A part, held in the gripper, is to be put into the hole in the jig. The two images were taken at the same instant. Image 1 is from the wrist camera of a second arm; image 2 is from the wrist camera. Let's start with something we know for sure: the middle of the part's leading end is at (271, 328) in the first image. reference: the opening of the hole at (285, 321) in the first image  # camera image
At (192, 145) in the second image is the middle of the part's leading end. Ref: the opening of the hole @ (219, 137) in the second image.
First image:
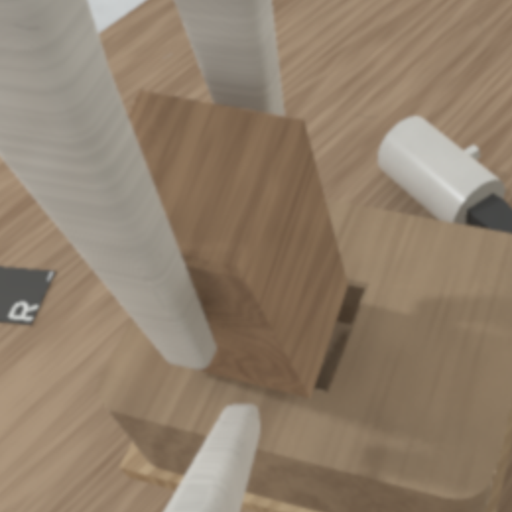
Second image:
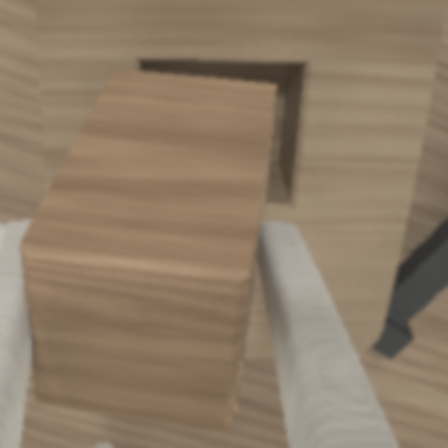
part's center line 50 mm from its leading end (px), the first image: (205, 208)
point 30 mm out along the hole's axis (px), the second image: (234, 219)
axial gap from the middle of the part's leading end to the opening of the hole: 4.7 mm
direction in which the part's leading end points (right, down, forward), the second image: [0.22, -0.57, 0.79]
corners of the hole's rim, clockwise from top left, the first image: (250, 261), (365, 285), (325, 388), (202, 359)

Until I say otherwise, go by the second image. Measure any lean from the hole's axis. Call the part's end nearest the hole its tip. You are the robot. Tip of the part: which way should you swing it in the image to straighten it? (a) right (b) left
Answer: b

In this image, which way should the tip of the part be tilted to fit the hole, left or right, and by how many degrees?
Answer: Left, 11 degrees
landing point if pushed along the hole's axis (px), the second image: (191, 133)
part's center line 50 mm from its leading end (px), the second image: (143, 307)

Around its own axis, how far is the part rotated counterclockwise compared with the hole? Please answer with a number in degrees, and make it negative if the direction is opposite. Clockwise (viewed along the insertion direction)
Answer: 0

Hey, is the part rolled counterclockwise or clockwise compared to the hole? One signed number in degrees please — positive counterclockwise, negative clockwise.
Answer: 0
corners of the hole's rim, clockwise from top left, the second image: (139, 62), (306, 65), (290, 206), (139, 205)
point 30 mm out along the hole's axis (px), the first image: (263, 237)

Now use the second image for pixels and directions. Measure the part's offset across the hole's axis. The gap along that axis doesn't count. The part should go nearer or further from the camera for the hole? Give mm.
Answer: Further, 1.8 mm.
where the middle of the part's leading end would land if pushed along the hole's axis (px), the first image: (274, 339)

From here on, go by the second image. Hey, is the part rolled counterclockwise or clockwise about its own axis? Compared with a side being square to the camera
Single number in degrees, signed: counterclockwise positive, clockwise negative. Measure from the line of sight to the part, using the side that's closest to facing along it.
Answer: +12

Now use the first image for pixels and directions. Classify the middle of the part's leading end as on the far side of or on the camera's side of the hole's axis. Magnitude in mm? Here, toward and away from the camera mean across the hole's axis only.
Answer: camera's side, 4.4 mm
